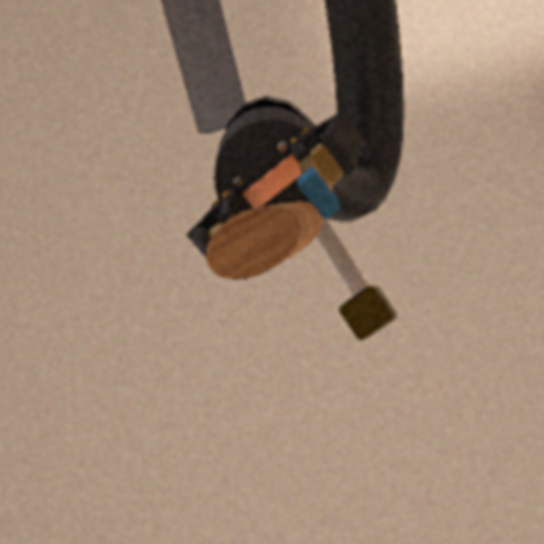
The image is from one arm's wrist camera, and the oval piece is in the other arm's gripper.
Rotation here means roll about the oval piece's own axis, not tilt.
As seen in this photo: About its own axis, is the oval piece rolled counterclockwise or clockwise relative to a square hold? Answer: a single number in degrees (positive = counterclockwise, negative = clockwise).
-9.3

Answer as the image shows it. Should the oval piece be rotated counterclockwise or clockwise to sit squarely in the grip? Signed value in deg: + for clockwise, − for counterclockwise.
-9.3

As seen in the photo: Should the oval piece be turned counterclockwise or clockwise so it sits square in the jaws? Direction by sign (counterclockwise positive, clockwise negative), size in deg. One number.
9.3

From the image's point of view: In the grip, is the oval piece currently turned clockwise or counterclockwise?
Clockwise
